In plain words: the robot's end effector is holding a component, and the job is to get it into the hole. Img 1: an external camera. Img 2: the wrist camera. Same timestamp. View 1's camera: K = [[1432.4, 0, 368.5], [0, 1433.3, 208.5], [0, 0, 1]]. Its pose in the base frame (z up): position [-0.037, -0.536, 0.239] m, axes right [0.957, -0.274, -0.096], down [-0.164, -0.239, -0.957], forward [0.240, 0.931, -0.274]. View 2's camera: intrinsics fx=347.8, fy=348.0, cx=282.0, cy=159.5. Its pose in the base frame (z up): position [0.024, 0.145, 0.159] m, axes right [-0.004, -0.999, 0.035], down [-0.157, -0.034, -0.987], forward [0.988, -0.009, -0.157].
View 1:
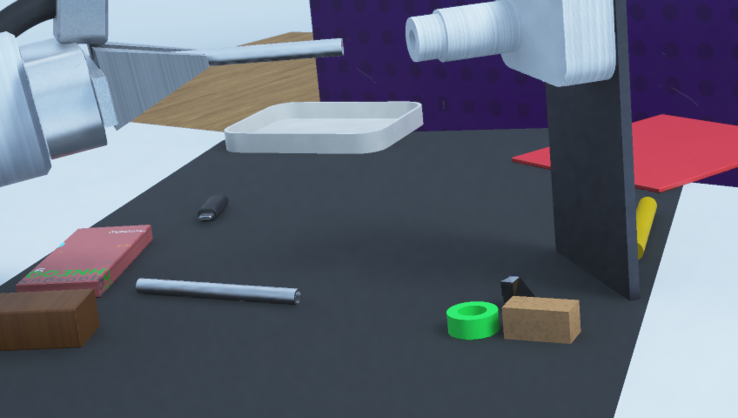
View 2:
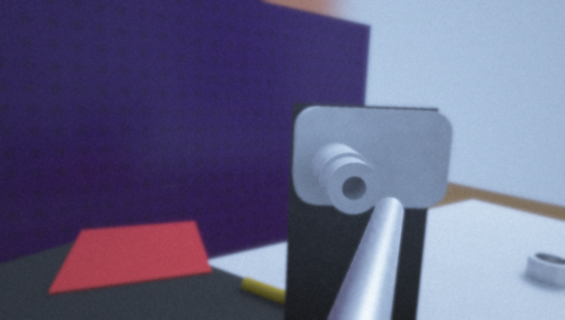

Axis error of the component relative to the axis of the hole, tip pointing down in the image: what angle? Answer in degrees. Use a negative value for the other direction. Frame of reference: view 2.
1
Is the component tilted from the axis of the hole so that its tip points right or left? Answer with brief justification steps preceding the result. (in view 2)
Tip at (389, 210)
50 mm back along its center line: (367, 291)
If it were straight, that would be at (486, 306)
The difference has a component of 110.8 px left
At about 6.16 px/mm, that's 110.8 / 6.16 = 18.0 mm
Its back end leans asin(18.0 / 50) = 21° that way, so its tip points right
=> Right
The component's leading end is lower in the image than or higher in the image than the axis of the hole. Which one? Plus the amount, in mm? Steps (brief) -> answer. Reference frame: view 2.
Tip at (389, 210), hole at (354, 188)
Gap along the axis ≈ 35.4 mm
Pushed straight in, it lands at (362, 184)
Its miss has a component of 4.3 px up in the image
Scale that way ≈ 2.44 px/mm
Offset = 4.3 / 2.44 = 1.8 mm
=> Higher, 1.8 mm
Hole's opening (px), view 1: (412, 39)
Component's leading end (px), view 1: (342, 46)
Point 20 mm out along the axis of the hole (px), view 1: (372, 45)
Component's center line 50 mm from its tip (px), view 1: (237, 55)
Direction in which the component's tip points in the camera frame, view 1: [0.99, -0.07, -0.11]
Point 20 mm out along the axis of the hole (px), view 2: (366, 202)
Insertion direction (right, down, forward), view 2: [0.00, -0.16, 0.99]
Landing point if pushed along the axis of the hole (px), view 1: (413, 36)
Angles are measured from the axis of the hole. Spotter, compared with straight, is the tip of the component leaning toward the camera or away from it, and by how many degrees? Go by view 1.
Toward the camera, 21°
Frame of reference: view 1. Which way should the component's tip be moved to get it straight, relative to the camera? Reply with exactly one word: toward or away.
away
